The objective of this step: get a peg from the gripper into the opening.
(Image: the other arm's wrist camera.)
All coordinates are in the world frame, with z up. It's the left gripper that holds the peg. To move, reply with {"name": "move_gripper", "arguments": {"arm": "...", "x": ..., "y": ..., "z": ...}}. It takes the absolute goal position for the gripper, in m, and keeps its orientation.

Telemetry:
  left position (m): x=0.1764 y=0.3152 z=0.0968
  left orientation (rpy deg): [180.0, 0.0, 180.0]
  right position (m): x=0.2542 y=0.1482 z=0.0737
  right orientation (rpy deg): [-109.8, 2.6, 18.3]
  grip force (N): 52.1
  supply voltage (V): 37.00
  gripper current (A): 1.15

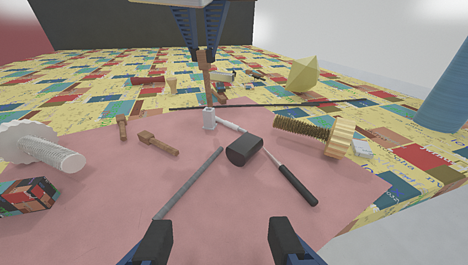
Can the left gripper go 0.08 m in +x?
{"name": "move_gripper", "arguments": {"arm": "left", "x": 0.2564, "y": 0.3152, "z": 0.0968}}
